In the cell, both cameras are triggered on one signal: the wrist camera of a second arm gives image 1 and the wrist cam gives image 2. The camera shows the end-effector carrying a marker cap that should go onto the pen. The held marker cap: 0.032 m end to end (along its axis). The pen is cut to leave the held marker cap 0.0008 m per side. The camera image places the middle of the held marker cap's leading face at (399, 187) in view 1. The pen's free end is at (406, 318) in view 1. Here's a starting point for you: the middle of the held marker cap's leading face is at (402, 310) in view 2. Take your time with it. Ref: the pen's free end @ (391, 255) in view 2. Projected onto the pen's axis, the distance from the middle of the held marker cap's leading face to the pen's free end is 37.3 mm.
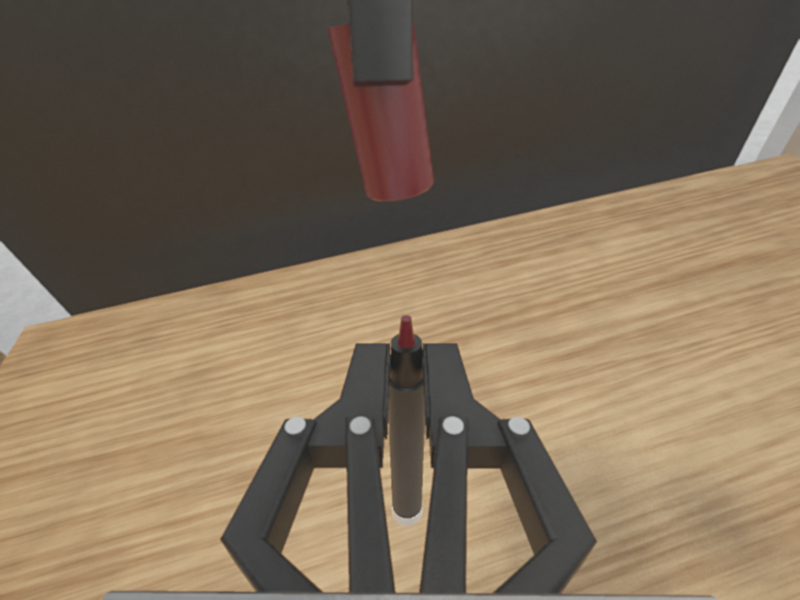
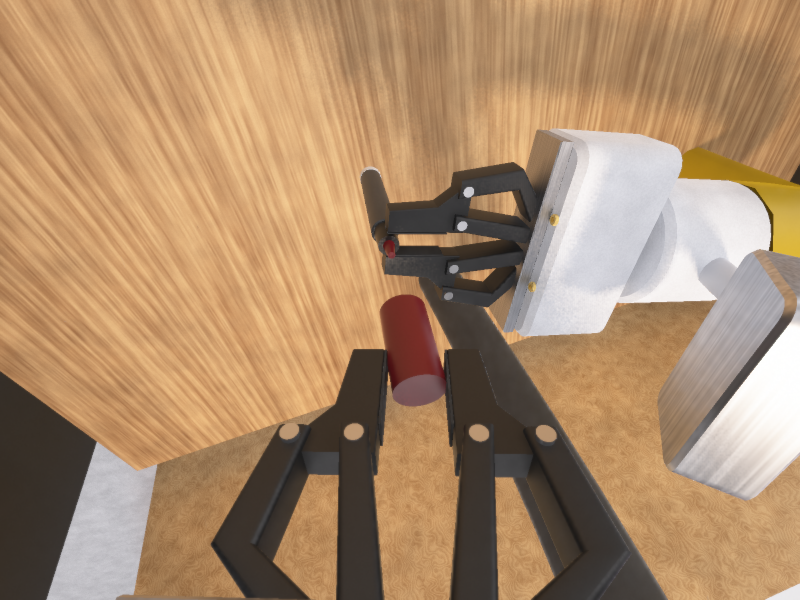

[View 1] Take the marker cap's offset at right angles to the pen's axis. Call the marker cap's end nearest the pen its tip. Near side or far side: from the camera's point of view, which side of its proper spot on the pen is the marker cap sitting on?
Far side

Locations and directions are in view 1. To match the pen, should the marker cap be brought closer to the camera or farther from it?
Closer

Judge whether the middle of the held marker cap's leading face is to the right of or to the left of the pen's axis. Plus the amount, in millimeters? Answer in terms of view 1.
Left, 1 mm

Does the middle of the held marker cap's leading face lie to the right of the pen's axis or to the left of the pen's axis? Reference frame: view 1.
Left

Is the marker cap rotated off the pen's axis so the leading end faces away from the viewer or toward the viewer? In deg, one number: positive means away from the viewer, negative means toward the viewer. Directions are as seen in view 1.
1.1

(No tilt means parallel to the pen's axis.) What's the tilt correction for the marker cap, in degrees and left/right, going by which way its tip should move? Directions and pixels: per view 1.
9.2° left
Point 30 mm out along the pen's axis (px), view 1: (405, 218)
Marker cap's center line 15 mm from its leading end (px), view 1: (387, 118)
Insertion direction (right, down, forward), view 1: [0.01, 0.82, 0.57]
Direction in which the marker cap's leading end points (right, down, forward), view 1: [0.17, 0.80, 0.57]
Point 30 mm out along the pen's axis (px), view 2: (402, 295)
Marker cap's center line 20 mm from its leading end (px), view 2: (412, 357)
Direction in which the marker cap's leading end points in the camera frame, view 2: [-0.15, -0.69, 0.71]
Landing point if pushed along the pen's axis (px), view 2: (388, 258)
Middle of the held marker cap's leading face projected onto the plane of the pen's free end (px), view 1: (401, 316)

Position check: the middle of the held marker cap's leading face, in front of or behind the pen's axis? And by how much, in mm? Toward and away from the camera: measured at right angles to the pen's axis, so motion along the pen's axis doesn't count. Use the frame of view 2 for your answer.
Behind, 1 mm
